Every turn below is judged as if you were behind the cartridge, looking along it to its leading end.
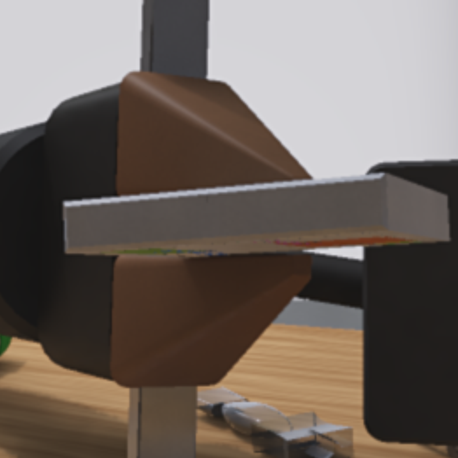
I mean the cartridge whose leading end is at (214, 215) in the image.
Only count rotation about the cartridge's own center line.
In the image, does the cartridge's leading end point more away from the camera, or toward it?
Toward
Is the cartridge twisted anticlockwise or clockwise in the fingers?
Clockwise
